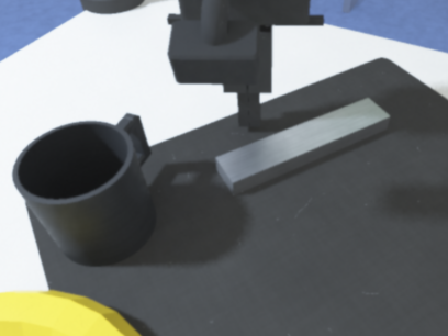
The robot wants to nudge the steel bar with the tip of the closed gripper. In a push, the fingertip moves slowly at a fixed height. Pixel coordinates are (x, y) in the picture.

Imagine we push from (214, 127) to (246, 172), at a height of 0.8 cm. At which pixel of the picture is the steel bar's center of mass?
(306, 142)

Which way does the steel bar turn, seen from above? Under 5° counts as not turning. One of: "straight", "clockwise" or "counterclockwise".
counterclockwise
